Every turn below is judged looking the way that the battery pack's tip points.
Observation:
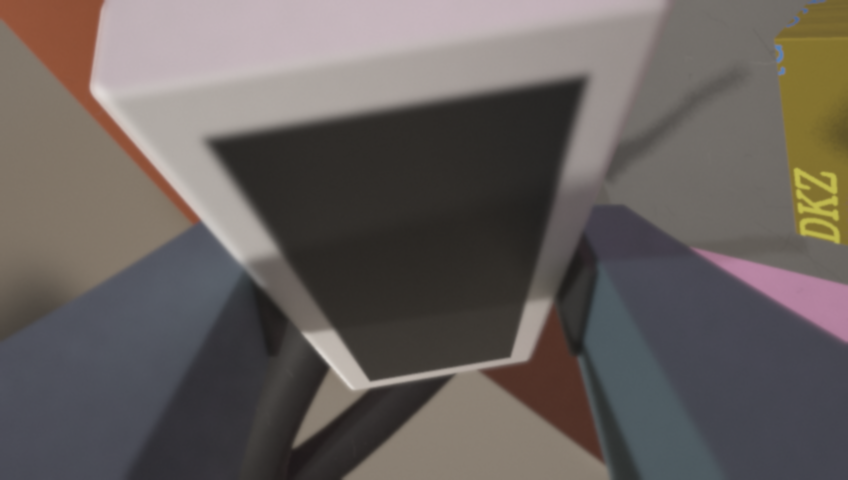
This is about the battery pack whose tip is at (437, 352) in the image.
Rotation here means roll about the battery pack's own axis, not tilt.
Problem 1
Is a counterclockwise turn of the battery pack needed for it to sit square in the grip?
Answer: no

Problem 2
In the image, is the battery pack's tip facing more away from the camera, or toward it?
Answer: away
